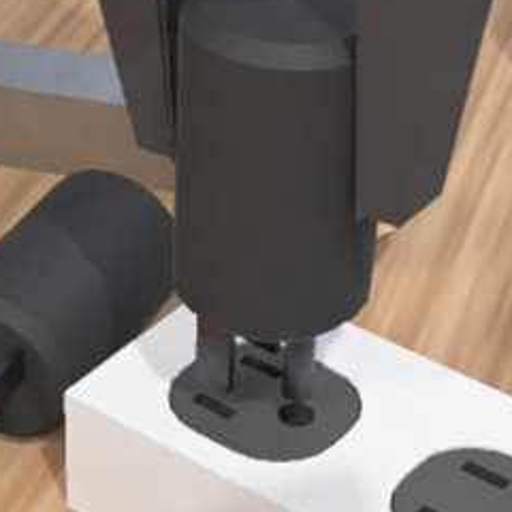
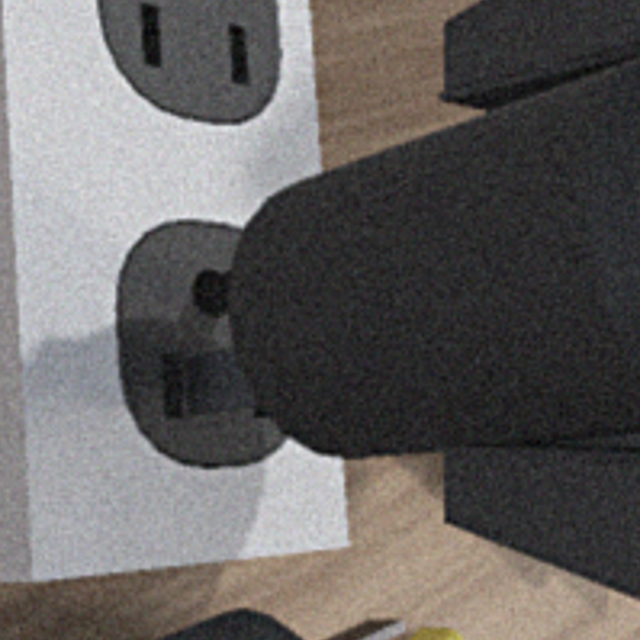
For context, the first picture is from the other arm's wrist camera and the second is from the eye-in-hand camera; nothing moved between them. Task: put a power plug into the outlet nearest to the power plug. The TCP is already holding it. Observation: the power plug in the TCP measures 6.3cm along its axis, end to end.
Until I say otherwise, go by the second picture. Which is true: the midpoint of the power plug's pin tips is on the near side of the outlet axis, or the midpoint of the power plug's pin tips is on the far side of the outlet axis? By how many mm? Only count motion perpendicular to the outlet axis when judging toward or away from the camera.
0 mm
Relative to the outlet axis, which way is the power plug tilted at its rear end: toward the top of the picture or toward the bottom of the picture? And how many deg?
0°
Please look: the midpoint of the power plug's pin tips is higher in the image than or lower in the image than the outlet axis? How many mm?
0 mm
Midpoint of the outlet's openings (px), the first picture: (264, 399)
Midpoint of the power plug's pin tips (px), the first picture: (264, 379)
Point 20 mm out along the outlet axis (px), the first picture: (272, 294)
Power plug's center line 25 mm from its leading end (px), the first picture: (274, 243)
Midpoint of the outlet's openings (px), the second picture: (215, 343)
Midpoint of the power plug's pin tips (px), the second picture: (233, 342)
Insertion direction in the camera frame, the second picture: [-0.66, 0.11, 0.74]
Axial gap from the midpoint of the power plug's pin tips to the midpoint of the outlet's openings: 4 mm
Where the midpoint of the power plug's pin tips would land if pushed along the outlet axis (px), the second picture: (214, 346)
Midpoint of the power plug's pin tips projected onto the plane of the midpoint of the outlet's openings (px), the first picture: (263, 397)
